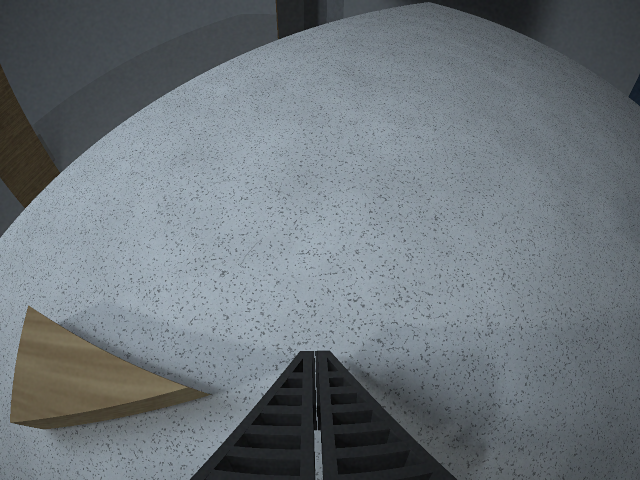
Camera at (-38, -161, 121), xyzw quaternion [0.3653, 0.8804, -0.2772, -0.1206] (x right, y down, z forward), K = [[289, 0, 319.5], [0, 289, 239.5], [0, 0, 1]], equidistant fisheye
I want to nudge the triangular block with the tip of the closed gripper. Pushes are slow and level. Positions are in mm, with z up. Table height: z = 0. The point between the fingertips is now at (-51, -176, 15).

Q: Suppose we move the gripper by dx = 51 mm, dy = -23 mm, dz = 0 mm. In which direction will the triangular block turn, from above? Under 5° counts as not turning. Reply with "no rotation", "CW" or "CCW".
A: no rotation
